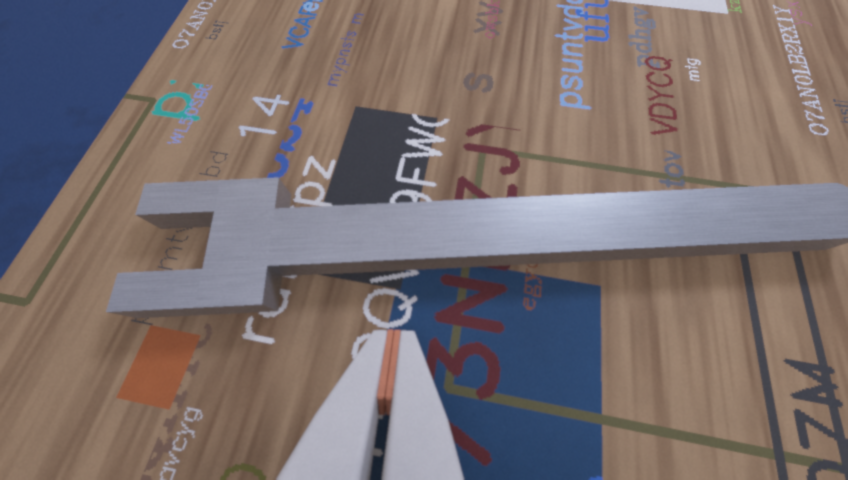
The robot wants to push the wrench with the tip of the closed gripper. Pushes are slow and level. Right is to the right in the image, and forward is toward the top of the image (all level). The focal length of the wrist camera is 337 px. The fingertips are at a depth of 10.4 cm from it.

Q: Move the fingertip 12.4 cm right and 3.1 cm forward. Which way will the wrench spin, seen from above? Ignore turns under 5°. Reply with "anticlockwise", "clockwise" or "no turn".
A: no turn

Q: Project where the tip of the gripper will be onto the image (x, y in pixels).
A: (762, 241)

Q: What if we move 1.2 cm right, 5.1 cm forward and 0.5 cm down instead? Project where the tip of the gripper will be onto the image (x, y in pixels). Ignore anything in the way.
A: (431, 198)

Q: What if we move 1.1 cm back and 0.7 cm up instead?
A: (391, 375)
